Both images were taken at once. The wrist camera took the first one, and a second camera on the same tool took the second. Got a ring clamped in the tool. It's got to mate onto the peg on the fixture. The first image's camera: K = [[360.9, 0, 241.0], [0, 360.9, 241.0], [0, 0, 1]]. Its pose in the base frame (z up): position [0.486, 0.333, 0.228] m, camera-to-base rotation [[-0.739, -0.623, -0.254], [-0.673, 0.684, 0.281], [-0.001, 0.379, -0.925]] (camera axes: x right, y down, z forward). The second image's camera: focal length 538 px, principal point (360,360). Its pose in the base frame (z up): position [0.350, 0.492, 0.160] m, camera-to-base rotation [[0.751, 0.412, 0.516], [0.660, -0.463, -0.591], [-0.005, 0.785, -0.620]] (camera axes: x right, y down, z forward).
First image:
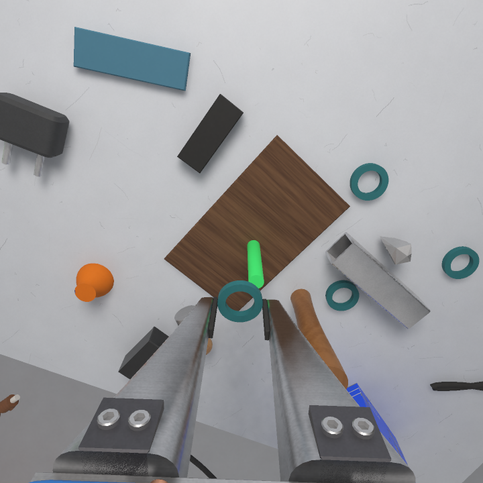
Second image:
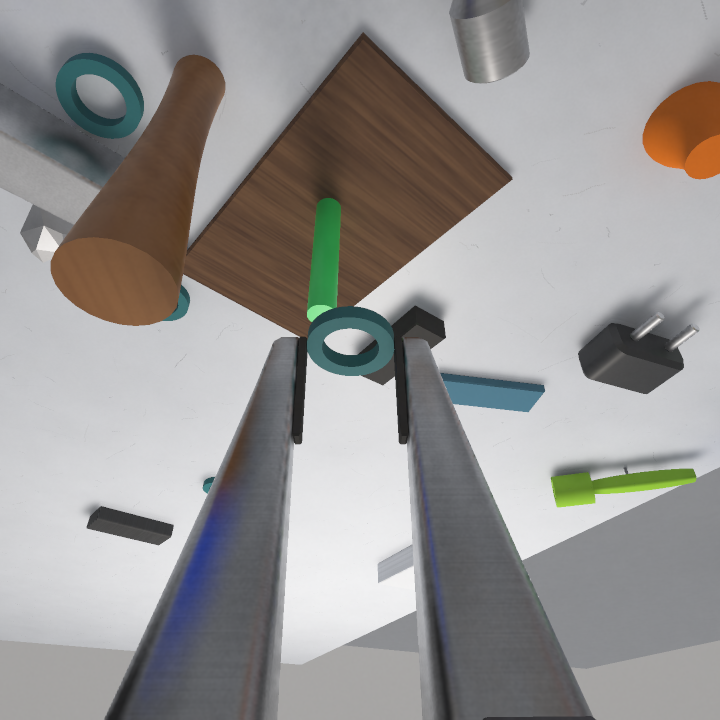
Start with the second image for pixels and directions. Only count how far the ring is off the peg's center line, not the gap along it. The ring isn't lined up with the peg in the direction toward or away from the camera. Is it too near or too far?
Too near
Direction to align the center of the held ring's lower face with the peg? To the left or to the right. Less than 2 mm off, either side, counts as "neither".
left
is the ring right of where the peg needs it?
yes
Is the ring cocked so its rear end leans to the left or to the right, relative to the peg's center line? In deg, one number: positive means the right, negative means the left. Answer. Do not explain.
-1
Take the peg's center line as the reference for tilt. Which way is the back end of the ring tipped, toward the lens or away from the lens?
Toward the lens
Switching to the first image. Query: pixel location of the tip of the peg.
(256,281)
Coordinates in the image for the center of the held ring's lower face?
(240,299)
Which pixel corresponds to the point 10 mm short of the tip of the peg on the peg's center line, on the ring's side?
(256,291)
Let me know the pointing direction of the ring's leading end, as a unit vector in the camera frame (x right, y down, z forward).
[-0.01, -0.42, 0.91]
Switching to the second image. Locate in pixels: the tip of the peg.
(321,315)
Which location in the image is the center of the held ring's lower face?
(350,336)
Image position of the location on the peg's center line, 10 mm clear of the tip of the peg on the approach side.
(319,341)
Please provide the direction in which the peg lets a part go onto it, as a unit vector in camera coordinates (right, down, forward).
[0.00, -0.78, 0.62]
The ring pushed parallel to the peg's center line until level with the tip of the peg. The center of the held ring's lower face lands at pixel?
(351,305)
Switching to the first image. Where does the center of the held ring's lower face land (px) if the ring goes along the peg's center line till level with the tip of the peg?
(240,288)
